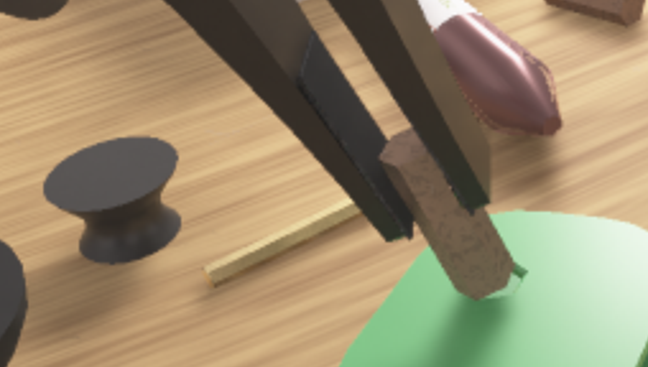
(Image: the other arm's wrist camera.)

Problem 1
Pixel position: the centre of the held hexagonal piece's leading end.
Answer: [486, 277]

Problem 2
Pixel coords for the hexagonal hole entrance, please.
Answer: [491, 277]

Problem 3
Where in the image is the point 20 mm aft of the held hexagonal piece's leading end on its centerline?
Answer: [440, 197]

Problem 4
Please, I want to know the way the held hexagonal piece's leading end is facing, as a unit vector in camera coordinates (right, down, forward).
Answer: [0.40, 0.83, 0.38]

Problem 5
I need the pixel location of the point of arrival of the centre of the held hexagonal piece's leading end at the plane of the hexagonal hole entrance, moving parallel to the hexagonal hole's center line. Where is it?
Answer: [488, 289]

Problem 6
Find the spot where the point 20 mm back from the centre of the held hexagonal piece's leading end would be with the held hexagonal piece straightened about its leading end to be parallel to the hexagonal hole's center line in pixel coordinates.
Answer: [470, 186]

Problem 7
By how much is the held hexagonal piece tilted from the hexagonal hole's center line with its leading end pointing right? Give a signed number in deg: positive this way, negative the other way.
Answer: 16

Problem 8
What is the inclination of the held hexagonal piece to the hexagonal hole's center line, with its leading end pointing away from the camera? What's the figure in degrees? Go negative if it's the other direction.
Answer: 2

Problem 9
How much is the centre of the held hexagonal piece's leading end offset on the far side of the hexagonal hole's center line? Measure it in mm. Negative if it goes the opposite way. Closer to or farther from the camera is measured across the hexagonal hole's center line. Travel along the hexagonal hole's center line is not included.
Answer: -3.3

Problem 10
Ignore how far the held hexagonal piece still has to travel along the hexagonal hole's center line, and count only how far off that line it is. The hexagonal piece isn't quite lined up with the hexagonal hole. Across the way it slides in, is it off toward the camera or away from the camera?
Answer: toward

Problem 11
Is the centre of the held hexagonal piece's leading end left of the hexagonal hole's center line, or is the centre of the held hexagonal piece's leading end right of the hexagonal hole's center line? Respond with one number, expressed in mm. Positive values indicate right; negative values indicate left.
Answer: -1.0

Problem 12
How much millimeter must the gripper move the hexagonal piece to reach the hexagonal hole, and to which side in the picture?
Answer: 1.0 mm to the right
